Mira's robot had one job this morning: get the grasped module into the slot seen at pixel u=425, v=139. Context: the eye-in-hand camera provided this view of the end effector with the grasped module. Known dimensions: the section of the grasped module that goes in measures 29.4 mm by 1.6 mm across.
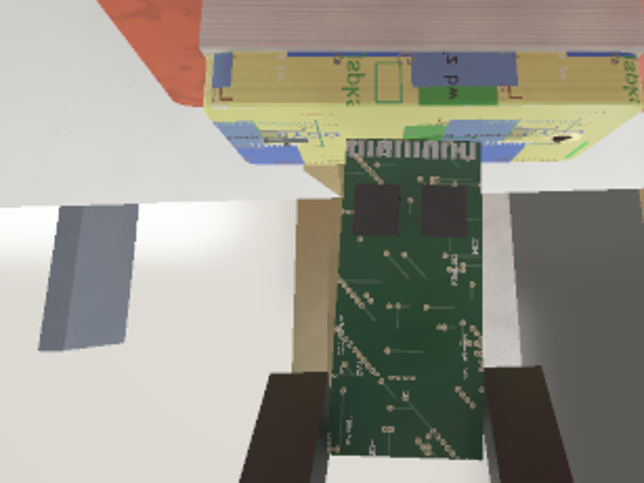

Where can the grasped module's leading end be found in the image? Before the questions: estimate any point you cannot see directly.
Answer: (413, 140)
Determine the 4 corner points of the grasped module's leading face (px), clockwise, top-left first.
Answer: (346, 138), (481, 141), (480, 143), (347, 139)
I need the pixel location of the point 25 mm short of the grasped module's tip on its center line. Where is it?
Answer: (410, 258)
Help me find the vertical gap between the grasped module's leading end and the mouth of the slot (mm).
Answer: 9.7
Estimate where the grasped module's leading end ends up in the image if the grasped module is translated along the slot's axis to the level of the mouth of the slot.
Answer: (412, 98)
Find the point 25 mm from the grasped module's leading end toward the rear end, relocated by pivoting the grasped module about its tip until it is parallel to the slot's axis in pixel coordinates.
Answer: (417, 258)
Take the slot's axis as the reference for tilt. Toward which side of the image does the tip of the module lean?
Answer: Right
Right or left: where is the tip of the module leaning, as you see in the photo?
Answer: right
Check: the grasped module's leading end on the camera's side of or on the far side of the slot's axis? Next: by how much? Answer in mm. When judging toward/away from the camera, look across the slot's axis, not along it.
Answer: Can't tell exactly from this view: somewhere between 45.0 mm to the camera's side and 35.0 mm to the camera's side. I'd look again from closer, or from another side.
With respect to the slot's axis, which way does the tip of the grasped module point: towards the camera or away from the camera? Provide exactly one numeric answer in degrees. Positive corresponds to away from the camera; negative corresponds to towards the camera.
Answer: 0
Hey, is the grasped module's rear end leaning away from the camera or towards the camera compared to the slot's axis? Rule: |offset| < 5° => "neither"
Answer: neither
